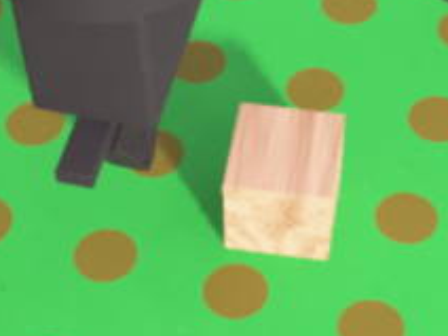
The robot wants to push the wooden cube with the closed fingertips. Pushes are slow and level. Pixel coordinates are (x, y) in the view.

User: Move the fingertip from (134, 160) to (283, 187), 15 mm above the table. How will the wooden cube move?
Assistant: It slides along with almost no turn.
